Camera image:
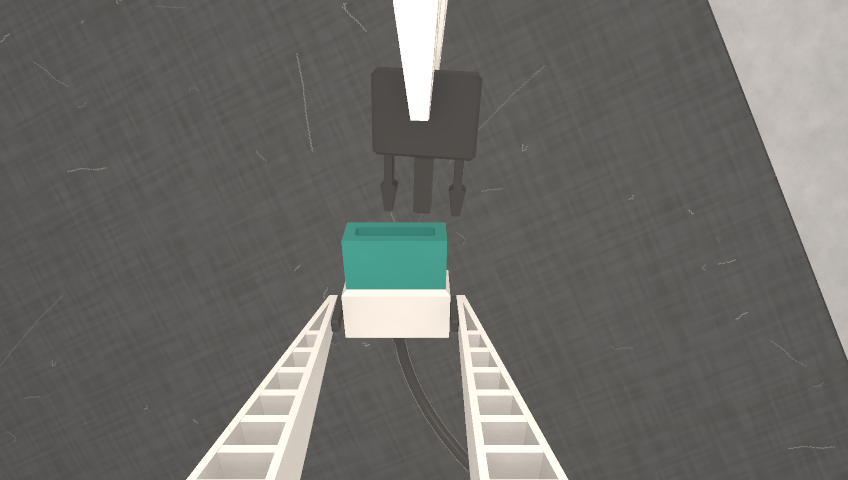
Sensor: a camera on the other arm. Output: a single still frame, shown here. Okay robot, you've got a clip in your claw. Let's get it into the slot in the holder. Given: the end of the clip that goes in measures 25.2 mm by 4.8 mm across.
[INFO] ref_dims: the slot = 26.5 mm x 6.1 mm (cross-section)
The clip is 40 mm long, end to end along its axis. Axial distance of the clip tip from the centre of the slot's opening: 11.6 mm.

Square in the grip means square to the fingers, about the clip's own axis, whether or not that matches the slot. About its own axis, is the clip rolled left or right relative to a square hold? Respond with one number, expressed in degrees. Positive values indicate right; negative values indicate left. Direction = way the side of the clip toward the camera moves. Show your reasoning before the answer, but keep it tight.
Across its tip, its midline runs from [385, 207] to [460, 213]
Square in the fingers, that would run from [385, 207] to [460, 213]
So it's rolled about 0°
So: 0

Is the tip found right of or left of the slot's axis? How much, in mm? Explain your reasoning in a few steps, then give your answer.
Tip at [422, 210], slot at [395, 231]
Gap along the axis ≈ 11.6 mm
Pushed straight in, it lands at [422, 243]
Its miss has a component of 26.9 px right
Scale that way ≈ 3.11 px/mm
Offset = 26.9 / 3.11 = 8.6 mm
So: 8.6 mm right

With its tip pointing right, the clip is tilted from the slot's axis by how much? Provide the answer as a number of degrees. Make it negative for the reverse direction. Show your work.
Tip at [422, 210]
20 mm back along its center line: [424, 146]
If it were straight, that would be at [422, 146]
The difference has a component of 2.3 px right
At about 3.55 px/mm, that's 2.3 / 3.55 = 0.6 mm
Its rear end leans asin(0.6 / 20) = 2° that way, so its tip points left
So: -2

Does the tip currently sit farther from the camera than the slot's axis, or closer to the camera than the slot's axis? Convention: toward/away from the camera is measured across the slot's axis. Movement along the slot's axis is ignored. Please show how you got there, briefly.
Tip at [422, 210], slot at [395, 231]
Gap along the axis ≈ 11.6 mm
Pushed straight in, it lands at [422, 243]
Its miss has a component of 12.9 px closer to the camera
Scale that way ≈ 1.49 px/mm
Offset = 12.9 / 1.49 = 8.7 mm
So: Closer

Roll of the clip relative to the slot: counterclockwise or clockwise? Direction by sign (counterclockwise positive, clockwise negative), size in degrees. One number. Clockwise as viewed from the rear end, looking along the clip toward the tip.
-7

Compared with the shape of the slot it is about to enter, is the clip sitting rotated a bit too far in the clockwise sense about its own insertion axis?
Yes

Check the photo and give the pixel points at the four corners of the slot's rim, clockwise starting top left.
[356, 227], [435, 227], [435, 235], [354, 235]

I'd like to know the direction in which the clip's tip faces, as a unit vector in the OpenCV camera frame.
[-0.03, 0.88, 0.48]

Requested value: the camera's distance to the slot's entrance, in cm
15.6 cm

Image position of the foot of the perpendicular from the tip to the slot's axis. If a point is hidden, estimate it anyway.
[394, 199]
